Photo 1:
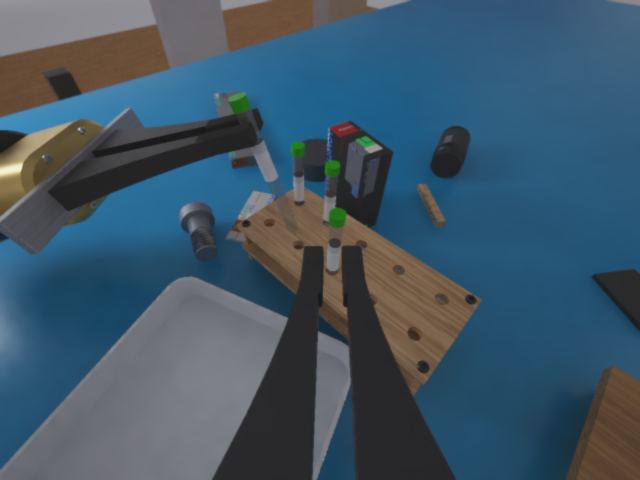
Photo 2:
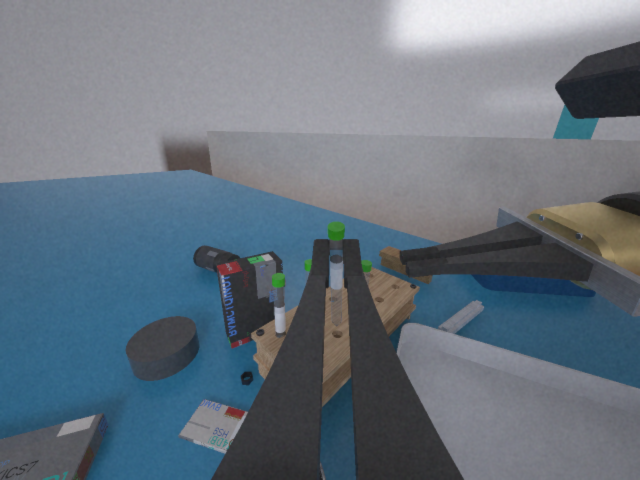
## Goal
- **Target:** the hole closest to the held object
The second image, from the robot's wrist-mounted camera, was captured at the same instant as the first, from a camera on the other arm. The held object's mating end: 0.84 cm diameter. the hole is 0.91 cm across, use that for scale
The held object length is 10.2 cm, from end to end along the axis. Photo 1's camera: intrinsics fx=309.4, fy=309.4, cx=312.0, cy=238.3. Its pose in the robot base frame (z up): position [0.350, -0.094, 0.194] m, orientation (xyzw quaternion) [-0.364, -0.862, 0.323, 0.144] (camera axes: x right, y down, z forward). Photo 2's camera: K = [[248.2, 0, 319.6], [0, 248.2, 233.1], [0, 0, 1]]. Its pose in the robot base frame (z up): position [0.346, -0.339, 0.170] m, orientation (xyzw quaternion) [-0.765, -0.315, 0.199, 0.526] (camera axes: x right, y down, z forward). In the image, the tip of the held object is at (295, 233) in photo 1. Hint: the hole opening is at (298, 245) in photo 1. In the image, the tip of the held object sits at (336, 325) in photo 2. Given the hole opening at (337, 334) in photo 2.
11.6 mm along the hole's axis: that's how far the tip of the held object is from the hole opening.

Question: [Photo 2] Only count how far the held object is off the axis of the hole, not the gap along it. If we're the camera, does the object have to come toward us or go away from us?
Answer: away from us
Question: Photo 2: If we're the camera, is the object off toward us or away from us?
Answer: toward us
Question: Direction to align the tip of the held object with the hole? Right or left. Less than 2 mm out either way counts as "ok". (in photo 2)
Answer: ok
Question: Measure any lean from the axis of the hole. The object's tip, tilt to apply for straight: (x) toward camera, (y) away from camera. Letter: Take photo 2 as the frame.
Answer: x
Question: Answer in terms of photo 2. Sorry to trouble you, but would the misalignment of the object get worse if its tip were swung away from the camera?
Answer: Yes
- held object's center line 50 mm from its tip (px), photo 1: (271, 178)
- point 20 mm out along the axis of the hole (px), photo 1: (298, 227)
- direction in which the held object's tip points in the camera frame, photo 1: [0.26, 0.69, 0.67]
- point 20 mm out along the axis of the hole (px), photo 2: (338, 315)
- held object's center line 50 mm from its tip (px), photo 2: (336, 285)
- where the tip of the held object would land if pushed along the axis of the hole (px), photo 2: (336, 336)
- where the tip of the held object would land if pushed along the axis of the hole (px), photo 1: (295, 243)
